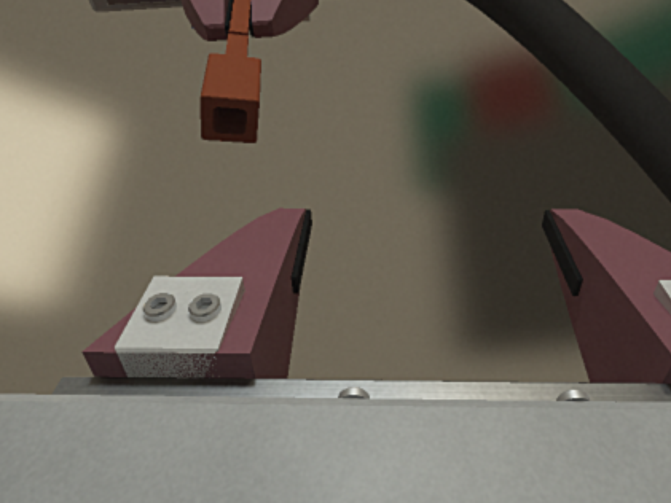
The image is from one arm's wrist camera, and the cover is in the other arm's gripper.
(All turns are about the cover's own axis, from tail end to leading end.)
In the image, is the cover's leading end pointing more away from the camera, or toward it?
toward
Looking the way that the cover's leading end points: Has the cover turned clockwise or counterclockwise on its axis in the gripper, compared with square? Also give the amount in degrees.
counterclockwise, 12 deg
